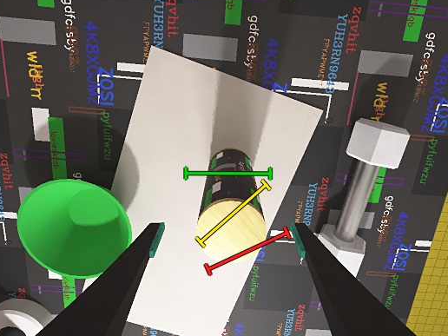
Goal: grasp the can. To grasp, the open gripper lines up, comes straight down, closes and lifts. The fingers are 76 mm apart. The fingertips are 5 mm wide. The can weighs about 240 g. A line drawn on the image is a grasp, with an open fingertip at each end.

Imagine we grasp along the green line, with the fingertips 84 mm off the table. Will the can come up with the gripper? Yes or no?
No
